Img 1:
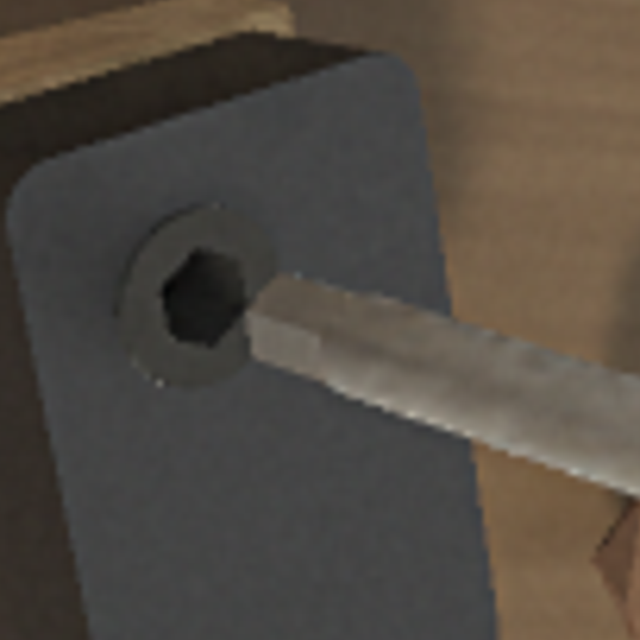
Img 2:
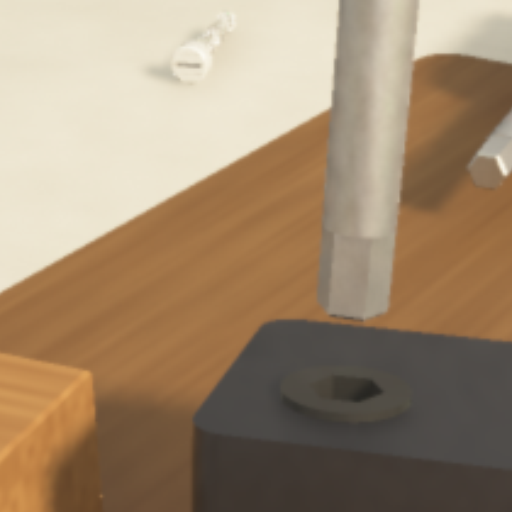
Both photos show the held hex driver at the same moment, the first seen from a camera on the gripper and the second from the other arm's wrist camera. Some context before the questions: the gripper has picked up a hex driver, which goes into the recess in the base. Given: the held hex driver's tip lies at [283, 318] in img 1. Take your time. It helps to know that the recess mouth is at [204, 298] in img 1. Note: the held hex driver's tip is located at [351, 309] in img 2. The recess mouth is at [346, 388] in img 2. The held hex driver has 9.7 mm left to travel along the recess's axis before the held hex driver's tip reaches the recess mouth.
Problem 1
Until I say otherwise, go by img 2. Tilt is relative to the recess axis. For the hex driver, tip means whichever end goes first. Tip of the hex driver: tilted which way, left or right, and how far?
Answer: 2° to the left
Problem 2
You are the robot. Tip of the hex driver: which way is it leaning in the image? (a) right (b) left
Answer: b
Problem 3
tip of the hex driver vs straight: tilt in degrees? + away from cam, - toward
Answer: +3°
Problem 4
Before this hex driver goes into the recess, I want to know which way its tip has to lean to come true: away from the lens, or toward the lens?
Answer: Toward the lens
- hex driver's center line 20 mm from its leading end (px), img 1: [445, 372]
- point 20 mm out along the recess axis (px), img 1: [366, 338]
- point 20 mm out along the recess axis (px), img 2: [355, 222]
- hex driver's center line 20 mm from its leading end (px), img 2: [367, 137]
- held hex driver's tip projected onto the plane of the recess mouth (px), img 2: [347, 387]
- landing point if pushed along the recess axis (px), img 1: [206, 299]
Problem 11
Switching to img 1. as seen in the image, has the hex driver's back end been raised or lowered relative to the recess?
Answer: it's been lowered.
